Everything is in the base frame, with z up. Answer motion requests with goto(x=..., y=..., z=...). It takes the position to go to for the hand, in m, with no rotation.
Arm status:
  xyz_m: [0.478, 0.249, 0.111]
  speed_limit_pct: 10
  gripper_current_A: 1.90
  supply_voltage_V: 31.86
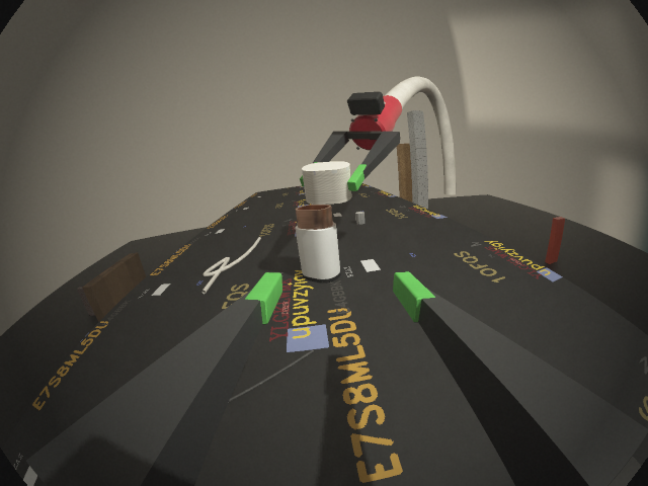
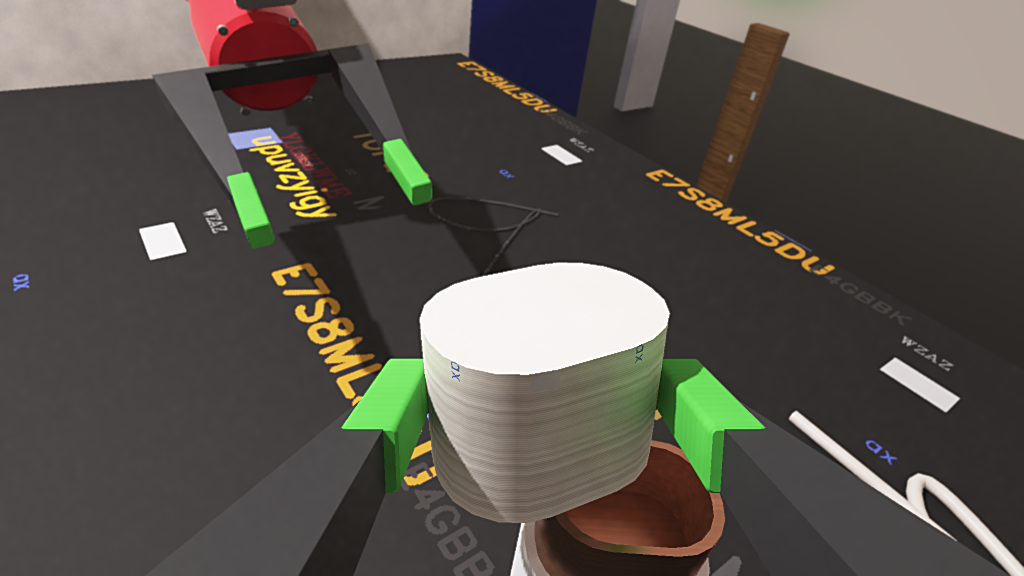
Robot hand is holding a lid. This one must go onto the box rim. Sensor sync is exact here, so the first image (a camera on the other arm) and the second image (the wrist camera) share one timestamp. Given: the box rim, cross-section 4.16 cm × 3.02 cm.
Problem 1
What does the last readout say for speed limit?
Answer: 10%
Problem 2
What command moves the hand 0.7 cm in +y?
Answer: goto(x=0.478, y=0.256, z=0.111)
